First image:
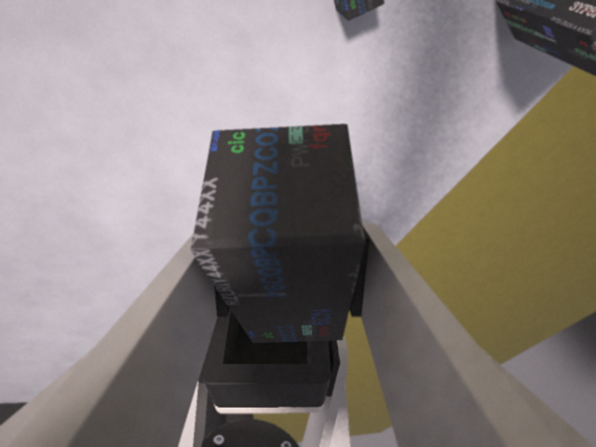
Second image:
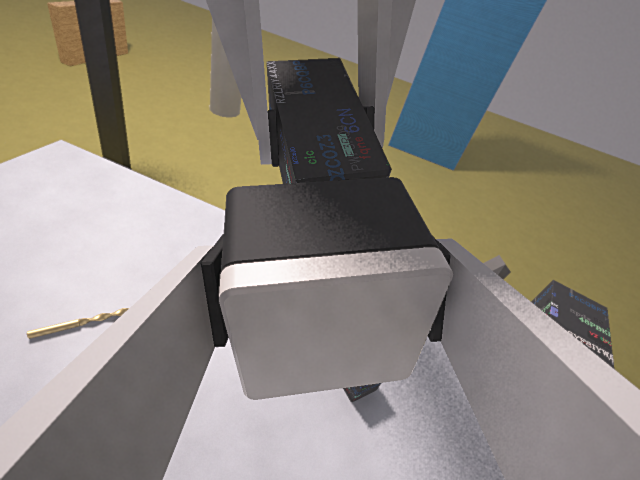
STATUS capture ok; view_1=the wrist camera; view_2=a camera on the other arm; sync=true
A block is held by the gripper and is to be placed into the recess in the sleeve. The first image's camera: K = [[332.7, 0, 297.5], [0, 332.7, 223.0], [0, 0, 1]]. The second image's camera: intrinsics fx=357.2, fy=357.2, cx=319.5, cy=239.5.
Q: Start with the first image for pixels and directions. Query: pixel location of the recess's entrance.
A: (269, 323)
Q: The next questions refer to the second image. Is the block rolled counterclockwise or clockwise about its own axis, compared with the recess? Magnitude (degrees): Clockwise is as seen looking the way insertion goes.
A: 0°
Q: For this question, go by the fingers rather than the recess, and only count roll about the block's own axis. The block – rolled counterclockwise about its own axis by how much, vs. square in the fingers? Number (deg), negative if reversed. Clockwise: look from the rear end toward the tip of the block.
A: 0
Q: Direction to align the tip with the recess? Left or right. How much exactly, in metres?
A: left, 0.009 m
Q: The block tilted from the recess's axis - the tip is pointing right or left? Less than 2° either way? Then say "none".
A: none
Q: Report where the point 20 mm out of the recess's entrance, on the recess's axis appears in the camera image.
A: (306, 200)
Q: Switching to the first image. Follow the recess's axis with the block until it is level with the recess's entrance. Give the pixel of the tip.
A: (296, 323)
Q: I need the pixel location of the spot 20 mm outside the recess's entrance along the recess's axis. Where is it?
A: (266, 291)
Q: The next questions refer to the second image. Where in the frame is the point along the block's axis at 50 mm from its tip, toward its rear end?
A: (307, 107)
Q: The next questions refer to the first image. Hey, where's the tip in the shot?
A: (297, 299)
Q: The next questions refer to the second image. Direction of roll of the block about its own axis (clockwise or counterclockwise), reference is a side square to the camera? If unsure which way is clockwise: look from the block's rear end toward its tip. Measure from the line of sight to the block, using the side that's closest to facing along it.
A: counterclockwise
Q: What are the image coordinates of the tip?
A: (340, 209)
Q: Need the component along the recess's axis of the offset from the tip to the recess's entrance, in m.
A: 0.015 m
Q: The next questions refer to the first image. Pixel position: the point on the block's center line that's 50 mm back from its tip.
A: (283, 209)
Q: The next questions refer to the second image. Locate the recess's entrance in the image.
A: (315, 246)
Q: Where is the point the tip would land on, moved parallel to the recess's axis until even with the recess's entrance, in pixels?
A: (350, 243)
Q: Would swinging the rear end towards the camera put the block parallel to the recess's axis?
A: no
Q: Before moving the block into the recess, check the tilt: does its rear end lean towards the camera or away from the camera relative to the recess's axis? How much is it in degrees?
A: towards, 13°
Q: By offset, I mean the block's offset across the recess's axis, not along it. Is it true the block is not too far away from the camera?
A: No
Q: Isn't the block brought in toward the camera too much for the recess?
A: No
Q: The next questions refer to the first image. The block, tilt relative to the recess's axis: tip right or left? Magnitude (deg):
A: right, 5°
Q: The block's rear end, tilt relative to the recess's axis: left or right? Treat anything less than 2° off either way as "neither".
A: left
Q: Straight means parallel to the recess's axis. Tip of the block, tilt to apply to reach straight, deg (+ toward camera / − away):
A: 12°
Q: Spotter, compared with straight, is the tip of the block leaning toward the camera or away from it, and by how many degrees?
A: Away from the camera, 12°
